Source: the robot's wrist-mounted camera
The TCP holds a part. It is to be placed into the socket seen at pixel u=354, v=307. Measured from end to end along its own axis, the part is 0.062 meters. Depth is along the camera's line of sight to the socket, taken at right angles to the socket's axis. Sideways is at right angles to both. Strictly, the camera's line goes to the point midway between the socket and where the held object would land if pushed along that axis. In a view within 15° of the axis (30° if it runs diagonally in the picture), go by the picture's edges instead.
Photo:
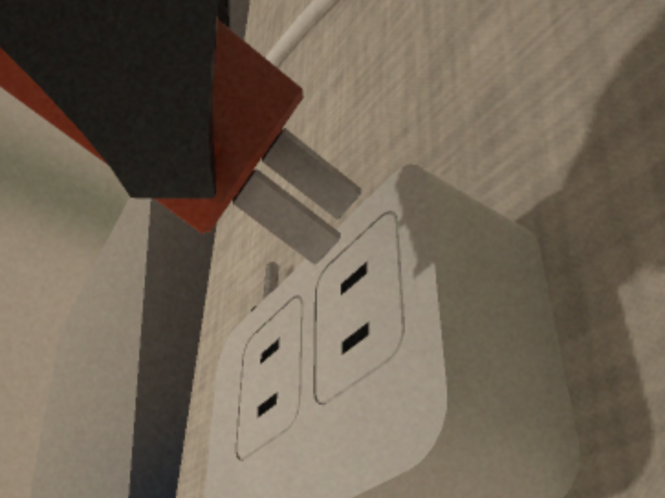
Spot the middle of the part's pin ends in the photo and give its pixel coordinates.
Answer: [340, 227]

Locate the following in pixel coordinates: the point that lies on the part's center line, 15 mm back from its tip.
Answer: [260, 165]

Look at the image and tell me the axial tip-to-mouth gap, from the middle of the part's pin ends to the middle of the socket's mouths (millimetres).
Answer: 11.6 mm

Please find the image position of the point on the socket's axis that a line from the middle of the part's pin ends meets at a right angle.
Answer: [297, 283]

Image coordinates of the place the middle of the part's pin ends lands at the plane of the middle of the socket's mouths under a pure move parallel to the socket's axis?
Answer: [398, 256]

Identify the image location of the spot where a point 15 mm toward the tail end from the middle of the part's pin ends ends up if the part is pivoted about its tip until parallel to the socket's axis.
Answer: [255, 185]

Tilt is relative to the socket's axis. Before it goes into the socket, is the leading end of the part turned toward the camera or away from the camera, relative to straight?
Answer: toward

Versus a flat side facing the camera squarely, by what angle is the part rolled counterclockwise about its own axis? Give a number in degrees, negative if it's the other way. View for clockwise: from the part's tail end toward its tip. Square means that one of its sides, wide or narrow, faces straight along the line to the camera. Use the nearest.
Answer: -35

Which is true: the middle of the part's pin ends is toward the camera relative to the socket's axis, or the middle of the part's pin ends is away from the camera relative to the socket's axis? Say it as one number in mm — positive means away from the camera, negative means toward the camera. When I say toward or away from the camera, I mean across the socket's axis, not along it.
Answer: -5.8

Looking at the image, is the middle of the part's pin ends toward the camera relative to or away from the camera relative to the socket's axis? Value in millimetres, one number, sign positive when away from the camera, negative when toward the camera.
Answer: -5.8

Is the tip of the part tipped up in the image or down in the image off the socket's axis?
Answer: down

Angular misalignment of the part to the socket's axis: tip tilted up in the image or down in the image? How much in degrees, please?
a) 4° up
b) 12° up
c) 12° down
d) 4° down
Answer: c

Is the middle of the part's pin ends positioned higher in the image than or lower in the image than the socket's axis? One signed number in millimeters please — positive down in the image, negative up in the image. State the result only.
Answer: -10.6

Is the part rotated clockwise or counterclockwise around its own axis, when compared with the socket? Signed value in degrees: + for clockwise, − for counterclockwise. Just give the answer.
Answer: -2
